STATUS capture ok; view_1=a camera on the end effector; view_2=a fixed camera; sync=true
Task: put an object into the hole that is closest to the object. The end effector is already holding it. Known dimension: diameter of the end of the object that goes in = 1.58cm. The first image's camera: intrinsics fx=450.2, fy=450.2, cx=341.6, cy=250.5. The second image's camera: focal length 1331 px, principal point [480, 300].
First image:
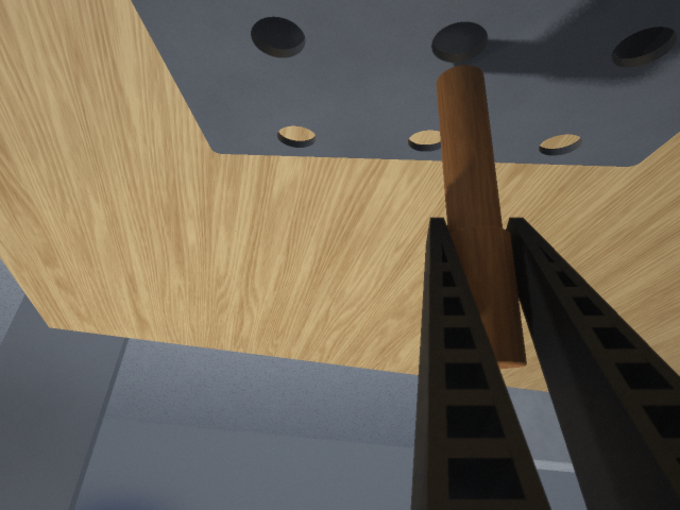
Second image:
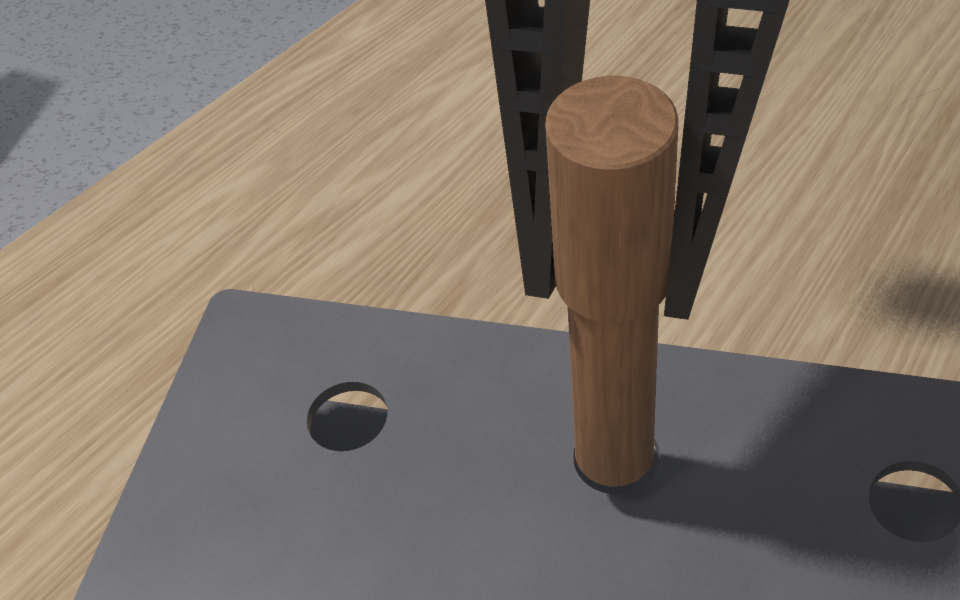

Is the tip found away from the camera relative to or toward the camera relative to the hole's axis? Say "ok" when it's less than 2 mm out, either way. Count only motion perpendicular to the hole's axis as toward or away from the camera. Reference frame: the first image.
Away
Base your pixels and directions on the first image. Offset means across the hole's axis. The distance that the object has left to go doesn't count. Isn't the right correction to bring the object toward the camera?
Yes
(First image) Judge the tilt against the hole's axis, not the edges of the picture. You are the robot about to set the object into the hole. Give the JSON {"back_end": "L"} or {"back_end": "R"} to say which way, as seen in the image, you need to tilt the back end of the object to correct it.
{"back_end": "L"}
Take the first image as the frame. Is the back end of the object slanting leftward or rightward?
It slants rightward.
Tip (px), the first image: [459, 81]
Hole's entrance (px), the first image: [459, 43]
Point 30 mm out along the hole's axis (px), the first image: [463, 120]
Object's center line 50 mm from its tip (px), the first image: [473, 218]
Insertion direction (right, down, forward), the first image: [0.04, -0.95, 0.31]
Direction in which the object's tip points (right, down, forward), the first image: [0.00, -0.95, 0.32]
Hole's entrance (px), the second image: [616, 456]
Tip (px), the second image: [614, 452]
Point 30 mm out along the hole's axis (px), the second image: [609, 376]
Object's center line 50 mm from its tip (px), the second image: [613, 300]
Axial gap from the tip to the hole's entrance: 10.8 mm
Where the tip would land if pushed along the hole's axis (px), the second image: [616, 479]
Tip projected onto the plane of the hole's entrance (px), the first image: [458, 55]
